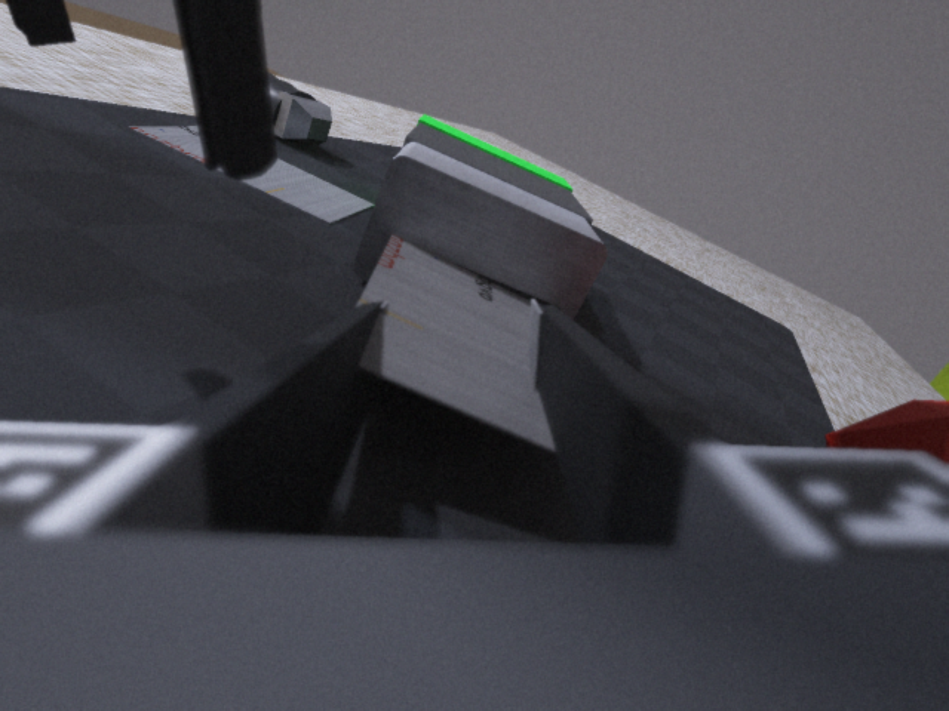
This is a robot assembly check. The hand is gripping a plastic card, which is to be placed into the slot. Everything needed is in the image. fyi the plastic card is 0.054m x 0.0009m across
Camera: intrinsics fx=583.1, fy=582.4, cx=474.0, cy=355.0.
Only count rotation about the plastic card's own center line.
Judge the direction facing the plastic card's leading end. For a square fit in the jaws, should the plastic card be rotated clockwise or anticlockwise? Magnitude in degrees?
25° clockwise
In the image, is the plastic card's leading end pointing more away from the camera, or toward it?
Away
